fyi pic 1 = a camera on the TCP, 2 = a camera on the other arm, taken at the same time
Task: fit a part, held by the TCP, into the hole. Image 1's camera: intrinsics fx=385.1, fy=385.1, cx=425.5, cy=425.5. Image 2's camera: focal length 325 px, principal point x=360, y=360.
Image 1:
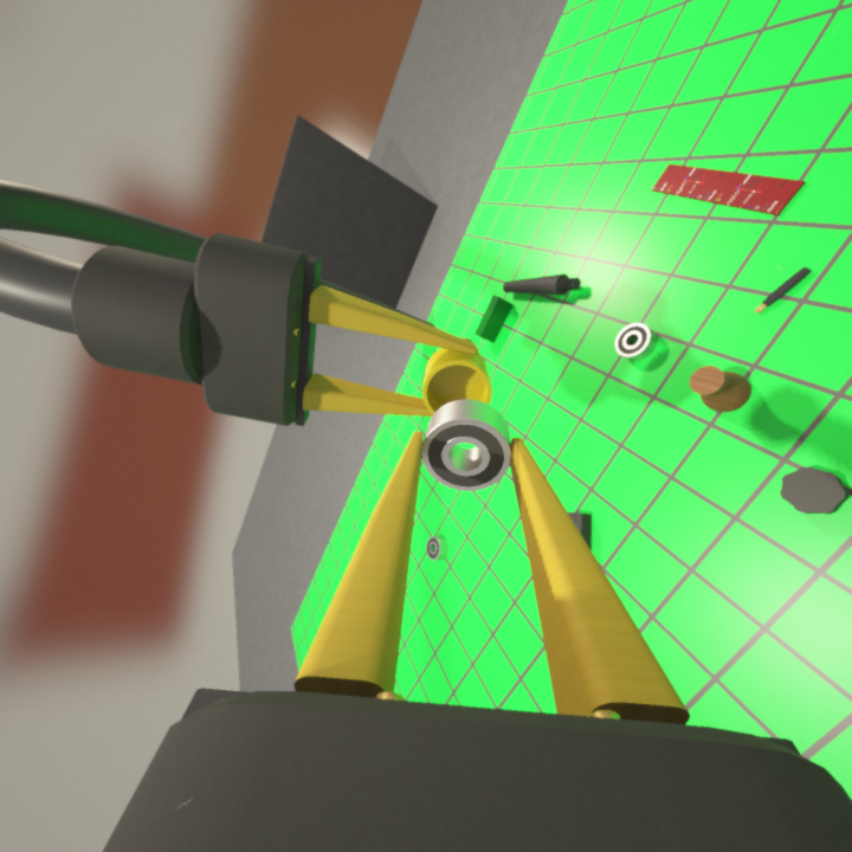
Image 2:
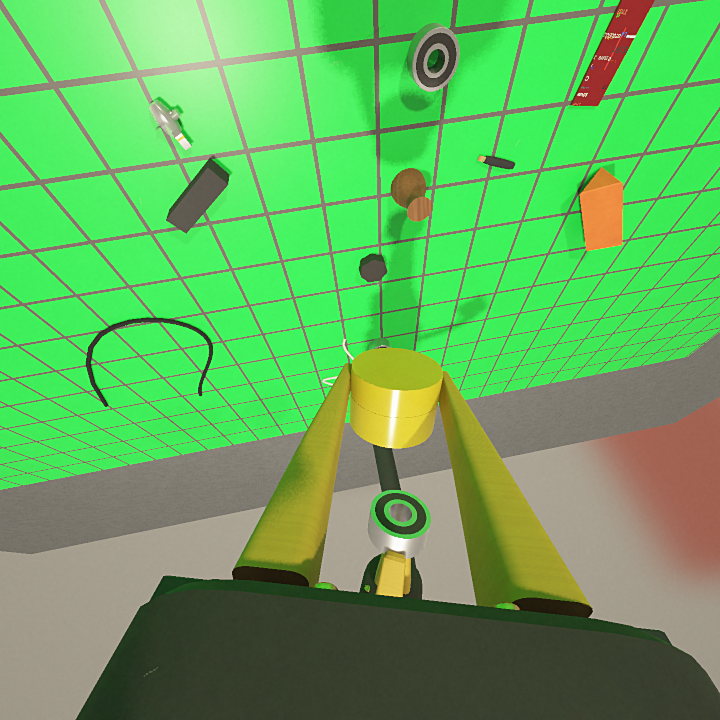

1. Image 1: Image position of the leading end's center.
x=467, y=436

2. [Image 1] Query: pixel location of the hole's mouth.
x=457, y=393

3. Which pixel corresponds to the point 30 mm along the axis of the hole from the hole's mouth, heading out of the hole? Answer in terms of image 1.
x=457, y=416

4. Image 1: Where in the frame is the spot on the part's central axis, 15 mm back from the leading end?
x=465, y=455

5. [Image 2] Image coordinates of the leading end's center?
x=400, y=512

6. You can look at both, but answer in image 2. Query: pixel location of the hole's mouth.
x=391, y=420

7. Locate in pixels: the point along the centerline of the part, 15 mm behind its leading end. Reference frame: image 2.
x=397, y=530

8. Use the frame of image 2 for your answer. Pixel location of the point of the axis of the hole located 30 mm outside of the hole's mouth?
x=386, y=463

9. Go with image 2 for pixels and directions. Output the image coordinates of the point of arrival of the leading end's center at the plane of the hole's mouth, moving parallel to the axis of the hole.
x=414, y=420

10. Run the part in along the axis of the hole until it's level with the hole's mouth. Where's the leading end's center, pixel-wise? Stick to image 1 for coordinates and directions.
x=464, y=376

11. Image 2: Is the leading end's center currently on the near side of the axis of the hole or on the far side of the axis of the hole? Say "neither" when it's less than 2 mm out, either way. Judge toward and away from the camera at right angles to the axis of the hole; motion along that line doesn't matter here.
Far side

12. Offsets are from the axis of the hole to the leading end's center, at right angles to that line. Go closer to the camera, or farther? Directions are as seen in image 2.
Closer.

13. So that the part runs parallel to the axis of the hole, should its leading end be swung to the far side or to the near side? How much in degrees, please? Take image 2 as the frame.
Near side, 5°

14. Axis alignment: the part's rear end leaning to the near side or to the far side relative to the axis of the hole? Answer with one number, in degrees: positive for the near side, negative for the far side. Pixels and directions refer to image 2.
+5

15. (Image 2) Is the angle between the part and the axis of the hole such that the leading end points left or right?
Right

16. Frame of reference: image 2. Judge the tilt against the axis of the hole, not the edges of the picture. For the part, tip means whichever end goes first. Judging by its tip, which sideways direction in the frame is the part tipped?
Right

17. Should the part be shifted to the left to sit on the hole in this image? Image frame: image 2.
Yes
